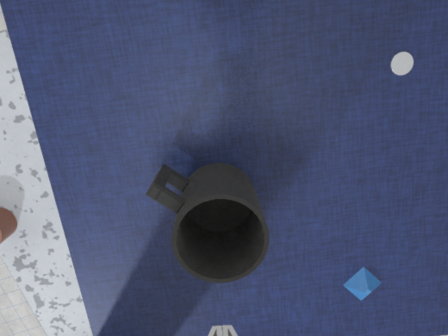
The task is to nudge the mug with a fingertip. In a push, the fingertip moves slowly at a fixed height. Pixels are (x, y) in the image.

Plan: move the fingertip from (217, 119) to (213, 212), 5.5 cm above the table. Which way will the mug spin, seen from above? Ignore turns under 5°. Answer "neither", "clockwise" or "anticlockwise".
neither
